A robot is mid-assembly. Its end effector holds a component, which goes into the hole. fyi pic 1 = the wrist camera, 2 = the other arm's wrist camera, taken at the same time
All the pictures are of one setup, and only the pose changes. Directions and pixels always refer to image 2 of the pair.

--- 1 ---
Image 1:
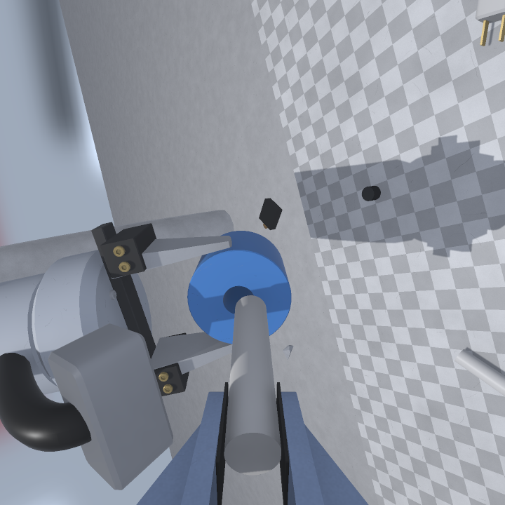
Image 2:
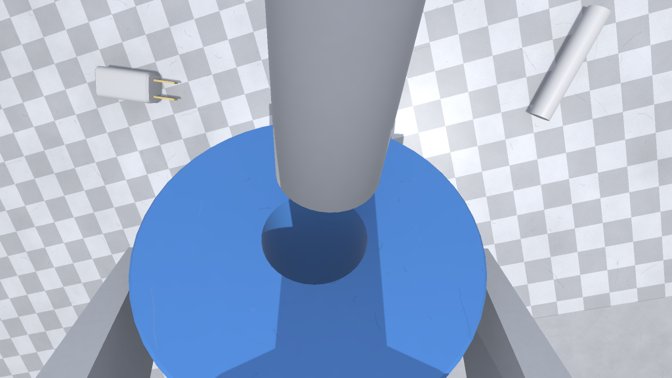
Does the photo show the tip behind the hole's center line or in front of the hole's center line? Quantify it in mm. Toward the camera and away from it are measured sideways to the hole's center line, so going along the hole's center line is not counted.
behind, 6.0 mm
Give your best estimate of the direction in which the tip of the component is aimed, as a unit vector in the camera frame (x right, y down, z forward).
[-0.08, 0.62, 0.78]

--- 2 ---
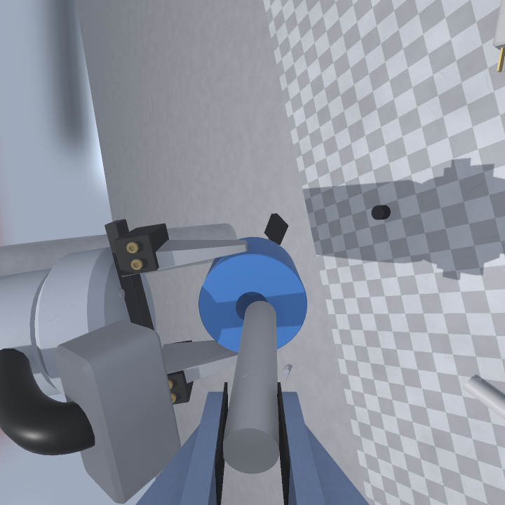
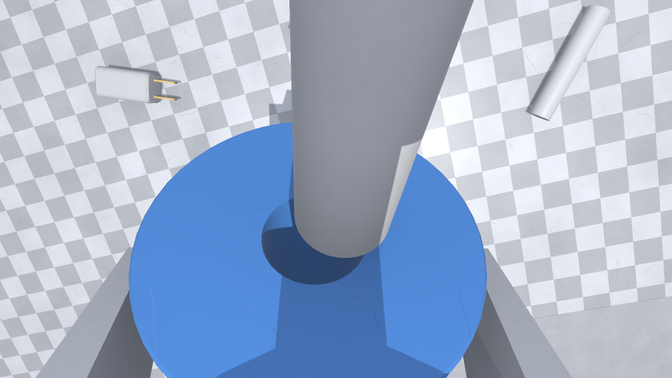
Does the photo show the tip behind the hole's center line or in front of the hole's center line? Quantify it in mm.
behind, 3.9 mm
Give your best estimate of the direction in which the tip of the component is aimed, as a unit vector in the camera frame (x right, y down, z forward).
[-0.08, 0.58, 0.81]

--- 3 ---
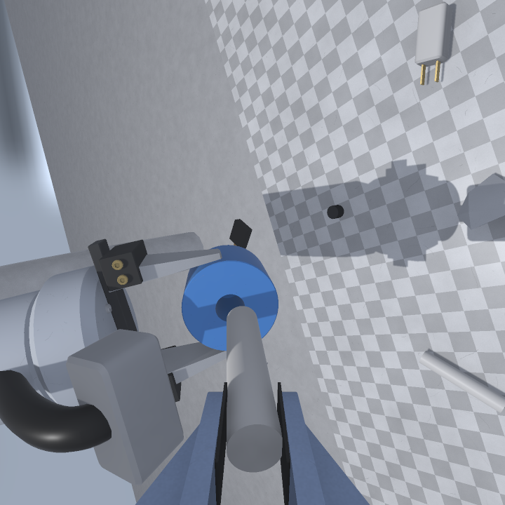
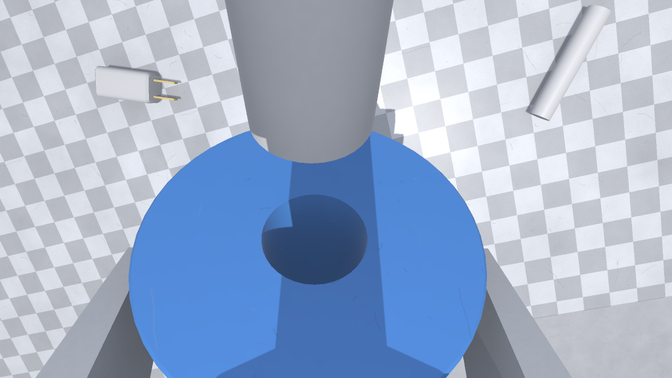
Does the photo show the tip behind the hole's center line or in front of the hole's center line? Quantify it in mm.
behind, 4.9 mm
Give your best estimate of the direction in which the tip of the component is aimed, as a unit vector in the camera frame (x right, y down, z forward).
[-0.04, 0.59, 0.81]

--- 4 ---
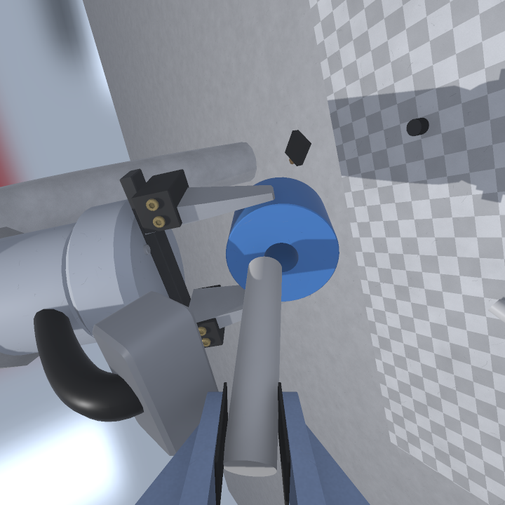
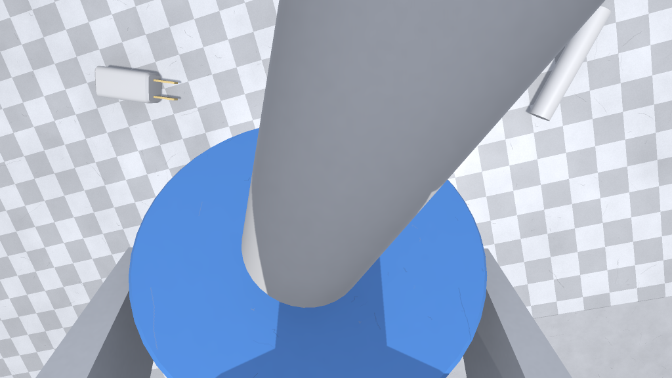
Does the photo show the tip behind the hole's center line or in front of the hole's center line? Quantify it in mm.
in front, 7.5 mm
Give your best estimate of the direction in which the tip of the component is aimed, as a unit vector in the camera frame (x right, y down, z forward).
[-0.27, 0.53, 0.80]
